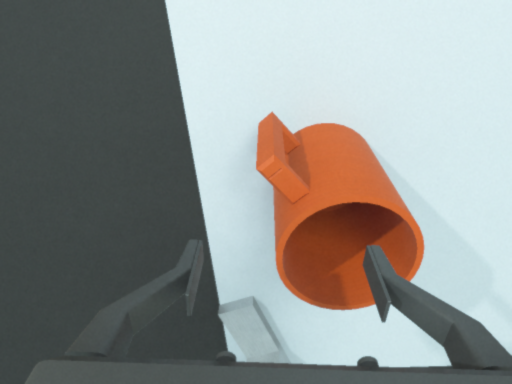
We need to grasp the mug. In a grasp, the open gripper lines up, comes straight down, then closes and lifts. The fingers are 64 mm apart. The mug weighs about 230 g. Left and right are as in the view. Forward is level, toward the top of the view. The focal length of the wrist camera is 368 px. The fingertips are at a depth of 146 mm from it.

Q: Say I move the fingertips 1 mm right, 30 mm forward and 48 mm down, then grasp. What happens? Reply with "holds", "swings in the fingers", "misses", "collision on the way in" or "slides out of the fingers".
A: misses

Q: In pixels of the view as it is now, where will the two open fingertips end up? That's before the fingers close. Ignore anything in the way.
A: (216, 135) and (352, 139)

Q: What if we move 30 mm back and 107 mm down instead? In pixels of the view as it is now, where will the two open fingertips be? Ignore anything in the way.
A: (229, 185) and (322, 188)

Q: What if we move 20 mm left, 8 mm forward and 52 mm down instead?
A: (177, 173) and (303, 177)

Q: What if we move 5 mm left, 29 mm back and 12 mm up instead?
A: (191, 324) and (348, 330)

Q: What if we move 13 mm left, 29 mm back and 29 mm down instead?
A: (190, 258) and (317, 262)
